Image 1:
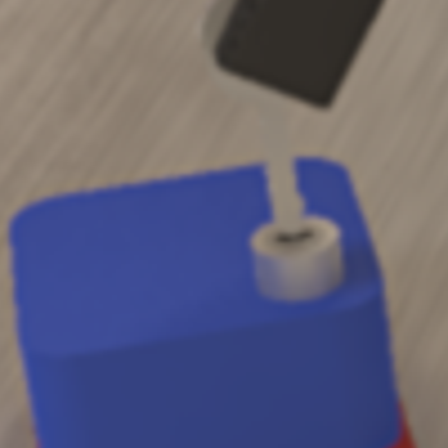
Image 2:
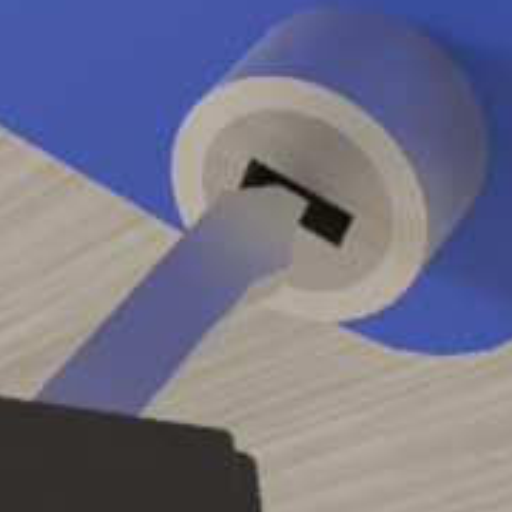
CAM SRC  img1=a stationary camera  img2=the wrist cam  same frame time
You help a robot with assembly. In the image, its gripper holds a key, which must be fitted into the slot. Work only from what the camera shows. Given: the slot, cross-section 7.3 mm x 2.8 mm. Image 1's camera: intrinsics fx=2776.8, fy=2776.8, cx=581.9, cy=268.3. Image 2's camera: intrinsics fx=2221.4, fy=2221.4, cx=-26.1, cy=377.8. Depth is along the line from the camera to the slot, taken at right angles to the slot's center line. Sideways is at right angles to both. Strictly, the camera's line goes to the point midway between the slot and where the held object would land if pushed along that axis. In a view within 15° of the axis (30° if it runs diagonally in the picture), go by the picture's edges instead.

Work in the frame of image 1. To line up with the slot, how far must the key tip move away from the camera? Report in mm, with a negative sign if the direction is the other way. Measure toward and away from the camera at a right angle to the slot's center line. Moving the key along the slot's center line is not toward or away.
0
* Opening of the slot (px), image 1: [294, 237]
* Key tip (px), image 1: [293, 232]
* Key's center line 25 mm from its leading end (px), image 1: [277, 116]
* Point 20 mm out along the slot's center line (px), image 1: [282, 145]
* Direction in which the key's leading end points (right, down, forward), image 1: [0.07, 0.88, 0.47]
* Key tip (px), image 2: [288, 207]
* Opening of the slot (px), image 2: [295, 202]
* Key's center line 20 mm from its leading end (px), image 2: [130, 386]
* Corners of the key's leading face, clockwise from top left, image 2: [279, 185], [308, 202], [296, 228], [268, 212]
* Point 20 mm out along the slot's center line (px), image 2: [140, 379]
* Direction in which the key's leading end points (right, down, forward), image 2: [0.52, -0.54, 0.66]
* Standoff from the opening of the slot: 1 mm
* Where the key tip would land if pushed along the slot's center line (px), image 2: [295, 199]
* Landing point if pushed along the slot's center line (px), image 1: [293, 236]
